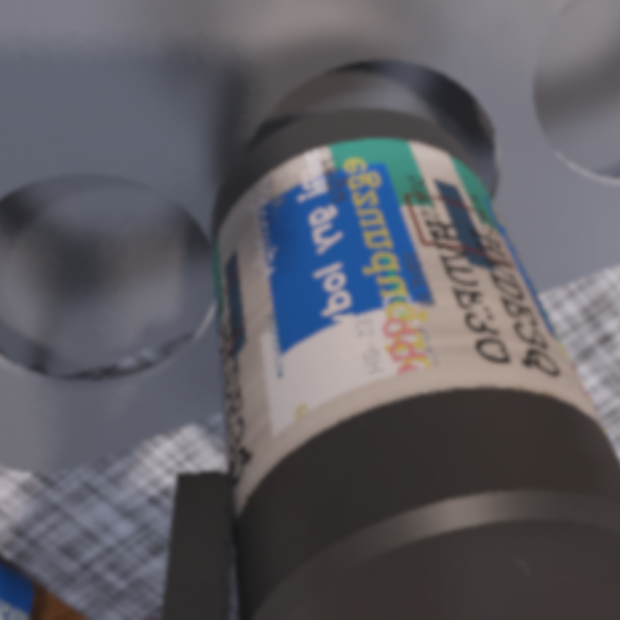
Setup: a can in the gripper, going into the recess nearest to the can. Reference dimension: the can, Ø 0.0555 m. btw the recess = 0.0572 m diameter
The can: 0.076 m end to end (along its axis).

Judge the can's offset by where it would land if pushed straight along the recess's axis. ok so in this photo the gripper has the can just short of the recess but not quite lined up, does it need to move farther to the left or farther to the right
farther to the right

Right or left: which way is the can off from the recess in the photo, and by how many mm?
Left, 7.6 mm

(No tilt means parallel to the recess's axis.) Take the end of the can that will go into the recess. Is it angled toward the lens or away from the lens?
Toward the lens
